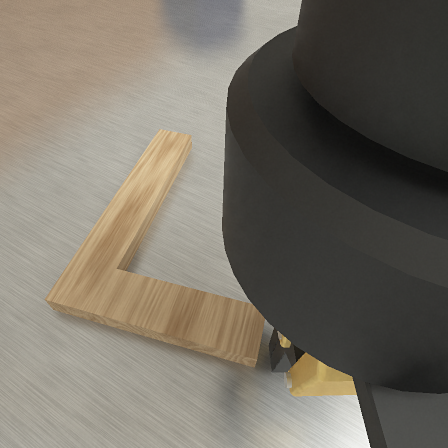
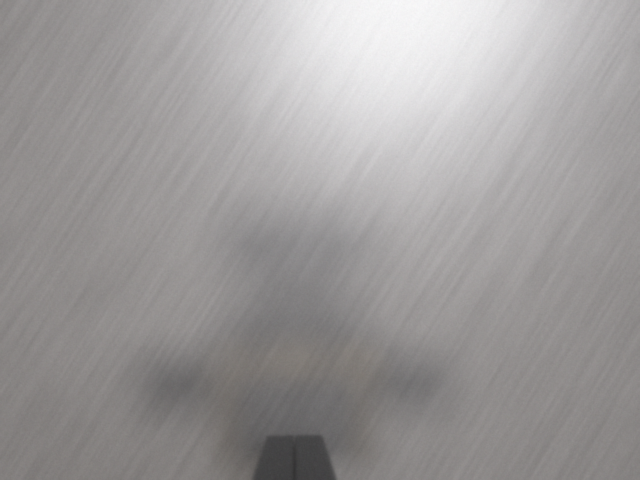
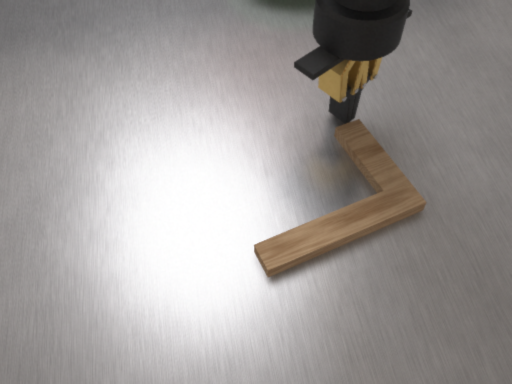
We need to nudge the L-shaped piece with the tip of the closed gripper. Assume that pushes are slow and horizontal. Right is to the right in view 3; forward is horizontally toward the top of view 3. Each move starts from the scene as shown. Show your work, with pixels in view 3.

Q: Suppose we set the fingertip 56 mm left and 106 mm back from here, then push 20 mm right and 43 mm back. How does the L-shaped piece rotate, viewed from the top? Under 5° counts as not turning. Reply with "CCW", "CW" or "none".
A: Center of mass: (352, 200)
Path: (285, 208) to (313, 254)
Looking along the push, its line passes 53 mm right of the center of mass.
Pushing on the right turns it counterclockwise.
Answer: CCW

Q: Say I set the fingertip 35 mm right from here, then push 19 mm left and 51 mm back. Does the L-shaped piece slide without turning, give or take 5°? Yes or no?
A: Center of mass: (352, 200)
Path: (378, 114) to (364, 156)
Looking along the push, its line passes 1 mm right of the center of mass.
The fingertip meets that side 44° from head-on, so it slides along it, and the force ends up right of the center of mass.
That turns it counterclockwise.
Answer: No
